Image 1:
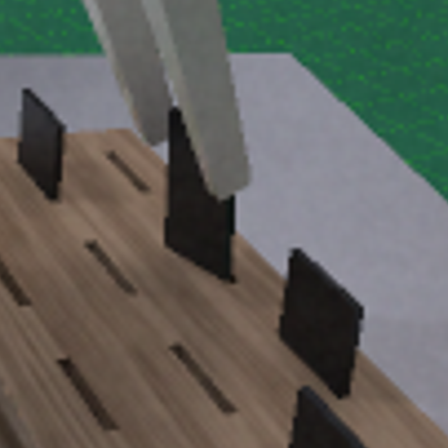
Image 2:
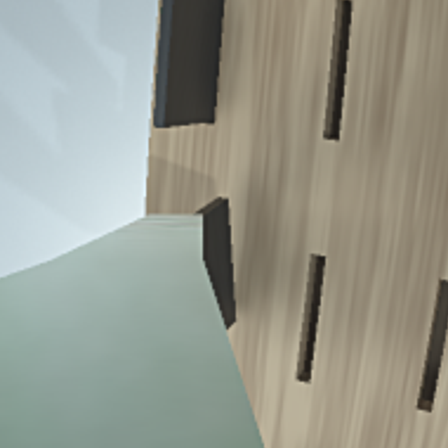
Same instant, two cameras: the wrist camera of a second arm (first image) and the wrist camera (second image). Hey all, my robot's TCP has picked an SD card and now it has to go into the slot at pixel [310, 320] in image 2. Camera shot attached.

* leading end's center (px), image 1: (196, 263)
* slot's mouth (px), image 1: (110, 266)
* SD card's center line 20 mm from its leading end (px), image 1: (200, 173)
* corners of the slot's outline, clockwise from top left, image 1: (82, 241), (94, 240), (139, 293), (126, 295)
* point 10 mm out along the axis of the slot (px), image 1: (114, 225)
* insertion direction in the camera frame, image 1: [-0.05, 0.92, 0.39]
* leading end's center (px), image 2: (227, 260)
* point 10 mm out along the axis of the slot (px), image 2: (292, 336)
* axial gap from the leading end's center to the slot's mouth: 4.0 mm
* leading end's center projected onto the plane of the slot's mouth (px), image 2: (236, 255)
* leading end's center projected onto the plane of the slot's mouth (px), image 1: (194, 279)
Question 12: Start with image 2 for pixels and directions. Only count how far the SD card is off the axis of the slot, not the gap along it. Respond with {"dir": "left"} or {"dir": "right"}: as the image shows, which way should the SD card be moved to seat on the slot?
{"dir": "right"}
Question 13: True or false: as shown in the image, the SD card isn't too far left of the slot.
False
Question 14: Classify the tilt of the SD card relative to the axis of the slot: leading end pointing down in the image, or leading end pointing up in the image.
up
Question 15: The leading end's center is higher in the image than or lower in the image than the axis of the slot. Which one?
higher
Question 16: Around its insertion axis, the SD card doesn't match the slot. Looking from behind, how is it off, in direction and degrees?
Counter-clockwise by 5.0°
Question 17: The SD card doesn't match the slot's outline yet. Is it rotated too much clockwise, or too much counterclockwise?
It's rotated too much counterclockwise.
